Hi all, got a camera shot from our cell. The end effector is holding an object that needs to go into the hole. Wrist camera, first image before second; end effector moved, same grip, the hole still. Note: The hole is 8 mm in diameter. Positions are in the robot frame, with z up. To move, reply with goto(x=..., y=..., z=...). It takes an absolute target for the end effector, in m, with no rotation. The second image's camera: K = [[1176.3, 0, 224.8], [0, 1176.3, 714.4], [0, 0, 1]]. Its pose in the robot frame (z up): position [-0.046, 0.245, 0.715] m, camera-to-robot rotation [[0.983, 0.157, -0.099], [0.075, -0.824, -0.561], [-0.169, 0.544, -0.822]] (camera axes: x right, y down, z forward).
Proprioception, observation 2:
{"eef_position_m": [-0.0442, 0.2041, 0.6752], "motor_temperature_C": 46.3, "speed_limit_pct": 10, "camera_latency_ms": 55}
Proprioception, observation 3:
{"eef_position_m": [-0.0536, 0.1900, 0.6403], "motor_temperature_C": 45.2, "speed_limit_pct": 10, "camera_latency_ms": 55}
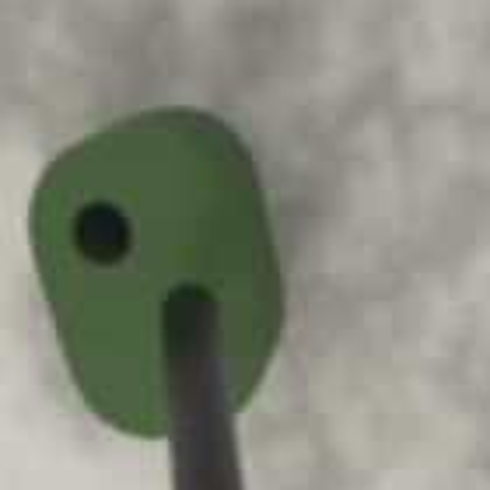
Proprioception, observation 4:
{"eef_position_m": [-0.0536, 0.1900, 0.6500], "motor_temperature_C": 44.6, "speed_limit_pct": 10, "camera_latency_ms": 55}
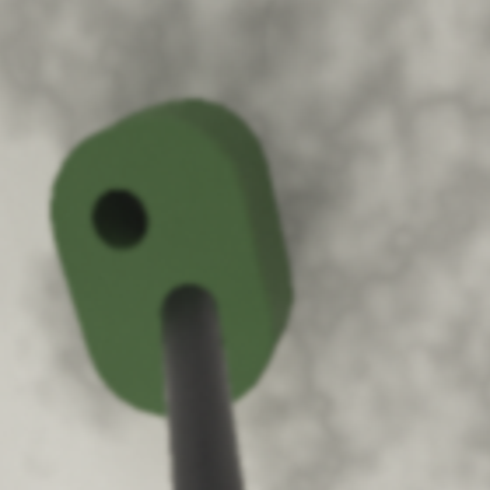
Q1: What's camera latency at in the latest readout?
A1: 55 ms
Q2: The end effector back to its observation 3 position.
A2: goto(x=-0.0536, y=0.1900, z=0.6403)
